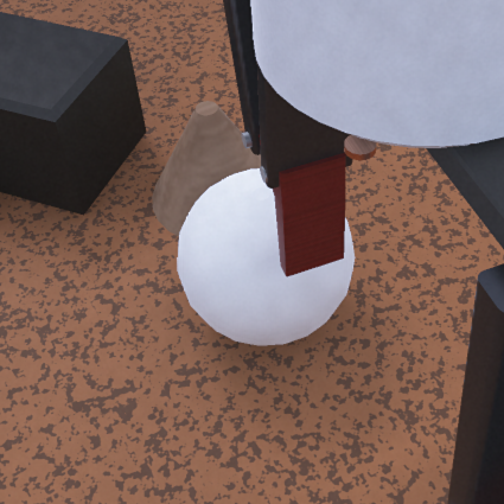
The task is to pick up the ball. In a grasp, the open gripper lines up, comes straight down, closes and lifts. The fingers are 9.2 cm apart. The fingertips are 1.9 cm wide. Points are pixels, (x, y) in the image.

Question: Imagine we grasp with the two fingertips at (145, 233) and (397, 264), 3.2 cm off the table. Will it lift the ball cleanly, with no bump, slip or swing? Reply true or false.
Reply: true
